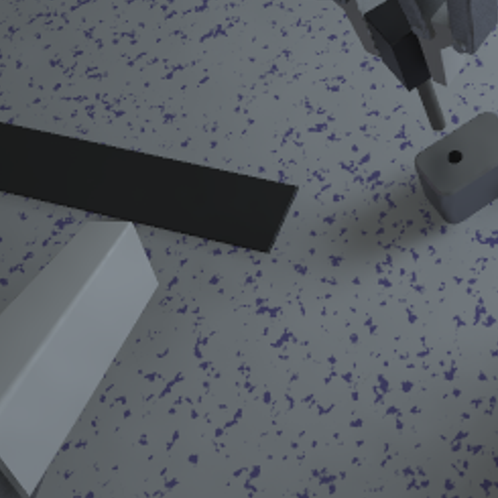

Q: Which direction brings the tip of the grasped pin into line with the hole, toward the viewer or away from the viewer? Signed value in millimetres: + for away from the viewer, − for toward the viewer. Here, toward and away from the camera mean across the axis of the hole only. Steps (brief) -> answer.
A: Leading end at [438, 125], hole at [454, 157]
Gap along the axis ≈ 8.1 mm
Pushed straight in, it lands at [441, 135]
Its miss has a component of 23.7 px away from the viewer
Scale that way ≈ 2.02 px/mm
Offset = 23.7 / 2.02 = 11.7 mm
Answer: -11.7

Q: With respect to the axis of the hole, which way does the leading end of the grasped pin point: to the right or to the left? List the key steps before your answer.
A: Leading end at [438, 125]
50 mm back along its center line: [409, 44]
If it were straight, that would be at [416, 44]
The difference has a component of 6.9 px to the left
At about 2.88 px/mm, that's 6.9 / 2.88 = 2.4 mm
Its rear end leans asin(2.4 / 50) = 3° that way, so its leading end points to the right
Answer: Right
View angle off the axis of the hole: 32°
